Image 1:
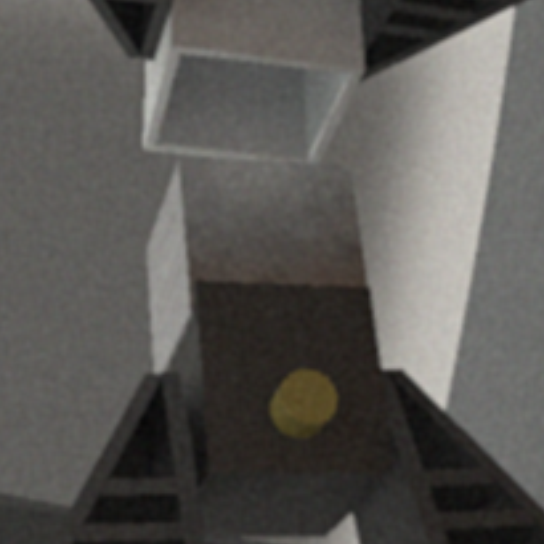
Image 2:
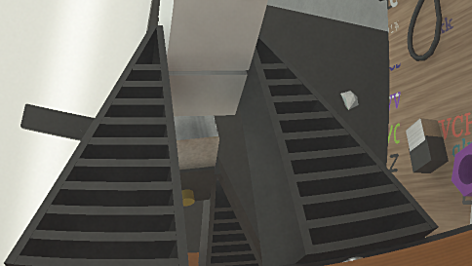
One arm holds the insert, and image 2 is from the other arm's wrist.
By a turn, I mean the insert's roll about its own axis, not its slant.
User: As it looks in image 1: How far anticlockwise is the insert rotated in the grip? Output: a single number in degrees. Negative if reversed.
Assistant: -5
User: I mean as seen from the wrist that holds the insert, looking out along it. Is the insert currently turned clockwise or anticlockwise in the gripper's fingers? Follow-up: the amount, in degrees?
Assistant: 5 degrees clockwise
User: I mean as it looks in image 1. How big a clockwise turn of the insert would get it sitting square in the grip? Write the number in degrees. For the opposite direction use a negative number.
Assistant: -5
